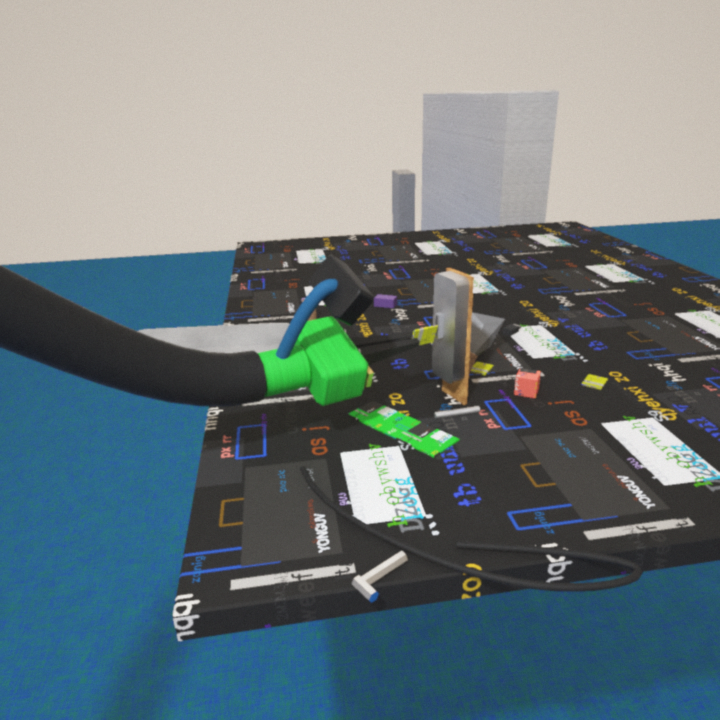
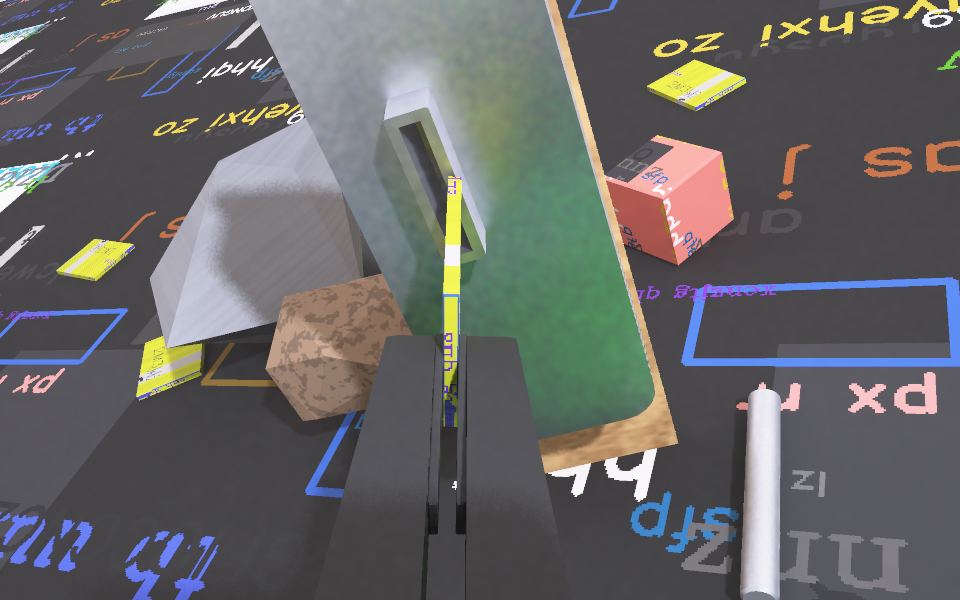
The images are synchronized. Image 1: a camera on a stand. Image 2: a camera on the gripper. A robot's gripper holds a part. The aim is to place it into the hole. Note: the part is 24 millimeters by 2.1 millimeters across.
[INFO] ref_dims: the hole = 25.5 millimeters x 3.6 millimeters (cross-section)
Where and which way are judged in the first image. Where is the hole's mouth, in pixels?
(436, 326)
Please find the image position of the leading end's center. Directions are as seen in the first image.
(435, 333)
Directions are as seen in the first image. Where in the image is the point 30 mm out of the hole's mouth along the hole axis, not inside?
(414, 331)
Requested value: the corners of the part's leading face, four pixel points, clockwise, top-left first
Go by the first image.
(437, 324), (438, 325), (433, 341), (432, 340)
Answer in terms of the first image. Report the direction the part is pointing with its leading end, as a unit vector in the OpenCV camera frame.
[0.87, -0.21, 0.43]
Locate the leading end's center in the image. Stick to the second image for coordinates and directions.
(454, 239)
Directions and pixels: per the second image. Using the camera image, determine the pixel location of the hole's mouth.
(437, 192)
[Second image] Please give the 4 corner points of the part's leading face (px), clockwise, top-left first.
(448, 176), (461, 176), (460, 297), (448, 297)
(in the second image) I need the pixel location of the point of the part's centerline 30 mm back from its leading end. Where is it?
(451, 356)
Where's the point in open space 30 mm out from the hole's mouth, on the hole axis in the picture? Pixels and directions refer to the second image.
(431, 305)
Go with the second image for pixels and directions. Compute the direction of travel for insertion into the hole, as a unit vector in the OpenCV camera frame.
[-0.01, -0.61, 0.79]
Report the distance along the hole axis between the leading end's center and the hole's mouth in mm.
1.2 mm
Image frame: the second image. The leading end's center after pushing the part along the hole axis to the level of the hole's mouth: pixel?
(454, 235)
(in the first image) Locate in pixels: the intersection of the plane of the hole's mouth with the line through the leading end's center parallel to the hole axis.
(436, 333)
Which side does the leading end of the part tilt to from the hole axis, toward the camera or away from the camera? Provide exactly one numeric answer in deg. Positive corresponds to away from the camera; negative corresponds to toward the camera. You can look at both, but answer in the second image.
1
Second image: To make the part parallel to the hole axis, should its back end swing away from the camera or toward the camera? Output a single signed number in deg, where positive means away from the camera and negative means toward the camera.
1
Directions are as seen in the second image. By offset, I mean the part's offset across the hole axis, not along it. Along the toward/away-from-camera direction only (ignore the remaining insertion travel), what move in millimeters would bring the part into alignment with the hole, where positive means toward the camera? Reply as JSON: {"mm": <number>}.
{"mm": 8.3}
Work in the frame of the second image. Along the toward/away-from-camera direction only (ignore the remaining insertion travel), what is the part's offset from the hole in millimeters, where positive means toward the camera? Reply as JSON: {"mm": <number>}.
{"mm": -8.3}
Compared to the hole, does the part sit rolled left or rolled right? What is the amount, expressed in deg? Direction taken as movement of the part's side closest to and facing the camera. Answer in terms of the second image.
Right, 20 deg
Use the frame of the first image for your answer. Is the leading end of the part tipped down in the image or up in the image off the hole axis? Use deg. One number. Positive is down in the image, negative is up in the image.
1
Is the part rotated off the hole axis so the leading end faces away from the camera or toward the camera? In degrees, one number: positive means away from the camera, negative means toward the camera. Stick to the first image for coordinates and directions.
0
